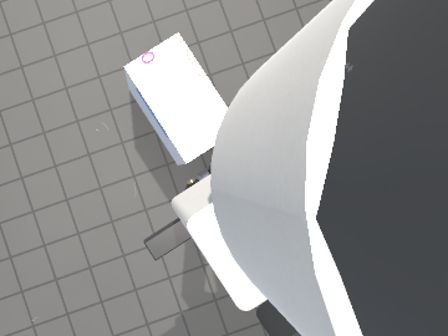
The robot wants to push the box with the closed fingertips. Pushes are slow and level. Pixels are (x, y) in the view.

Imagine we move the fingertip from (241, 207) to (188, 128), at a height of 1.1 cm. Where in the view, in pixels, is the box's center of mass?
(177, 106)

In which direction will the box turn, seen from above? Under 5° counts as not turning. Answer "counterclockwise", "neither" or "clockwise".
neither
